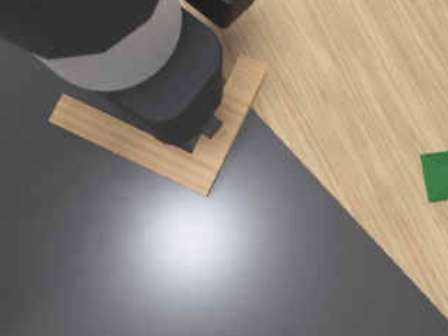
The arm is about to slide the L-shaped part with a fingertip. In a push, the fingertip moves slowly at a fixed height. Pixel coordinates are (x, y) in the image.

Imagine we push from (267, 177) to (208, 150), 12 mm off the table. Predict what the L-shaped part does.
It slides along with almost no turn.
